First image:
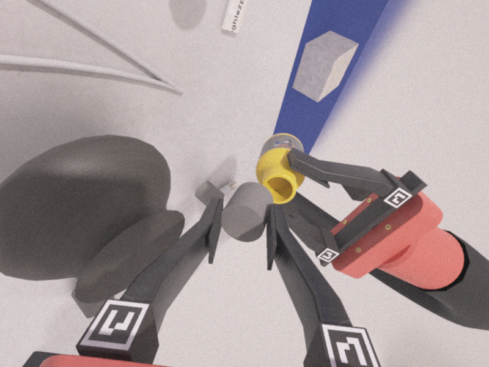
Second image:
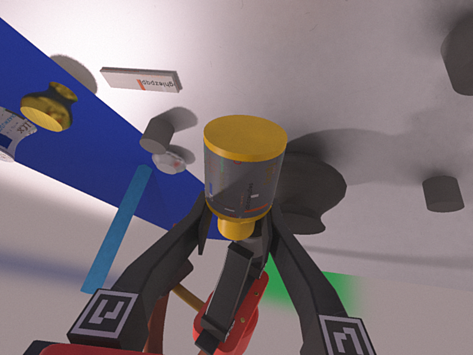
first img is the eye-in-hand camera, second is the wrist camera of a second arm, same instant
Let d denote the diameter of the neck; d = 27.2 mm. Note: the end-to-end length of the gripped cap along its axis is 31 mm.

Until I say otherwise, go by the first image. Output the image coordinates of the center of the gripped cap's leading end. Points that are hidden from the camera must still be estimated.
[254, 199]
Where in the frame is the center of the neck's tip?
[278, 189]
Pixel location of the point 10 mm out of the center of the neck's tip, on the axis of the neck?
[277, 196]
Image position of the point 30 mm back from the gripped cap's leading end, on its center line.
[242, 222]
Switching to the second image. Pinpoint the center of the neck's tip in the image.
[236, 225]
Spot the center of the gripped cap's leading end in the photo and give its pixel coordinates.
[253, 222]
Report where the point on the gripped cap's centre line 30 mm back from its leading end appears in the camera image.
[251, 241]
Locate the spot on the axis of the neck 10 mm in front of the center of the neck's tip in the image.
[235, 233]
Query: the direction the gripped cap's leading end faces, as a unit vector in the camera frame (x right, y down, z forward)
[-0.01, -0.72, -0.70]
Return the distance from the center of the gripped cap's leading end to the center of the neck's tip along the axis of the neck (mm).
9.1 mm
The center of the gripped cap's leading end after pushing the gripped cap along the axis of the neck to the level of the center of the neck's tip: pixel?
[254, 214]
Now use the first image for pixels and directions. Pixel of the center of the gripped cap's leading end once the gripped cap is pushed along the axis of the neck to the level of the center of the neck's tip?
[255, 193]
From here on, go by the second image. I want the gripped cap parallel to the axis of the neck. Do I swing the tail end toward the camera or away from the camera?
toward
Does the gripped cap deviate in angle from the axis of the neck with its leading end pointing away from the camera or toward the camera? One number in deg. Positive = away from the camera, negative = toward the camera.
-6.0
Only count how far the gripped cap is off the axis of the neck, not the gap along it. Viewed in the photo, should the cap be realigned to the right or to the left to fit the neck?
Left
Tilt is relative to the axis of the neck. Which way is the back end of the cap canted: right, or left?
It's canted right.
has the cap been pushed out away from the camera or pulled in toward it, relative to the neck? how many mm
pushed out away from the camera, 13.5 mm
